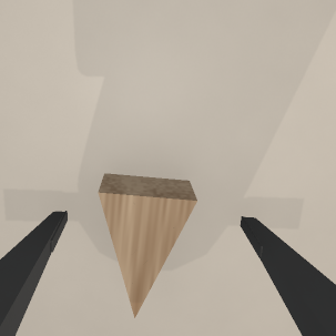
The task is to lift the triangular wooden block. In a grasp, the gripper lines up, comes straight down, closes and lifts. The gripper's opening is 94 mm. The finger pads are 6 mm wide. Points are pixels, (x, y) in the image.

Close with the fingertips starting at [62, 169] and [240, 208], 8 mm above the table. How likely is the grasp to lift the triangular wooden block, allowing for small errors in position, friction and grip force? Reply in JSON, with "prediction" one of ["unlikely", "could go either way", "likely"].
{"prediction": "could go either way"}
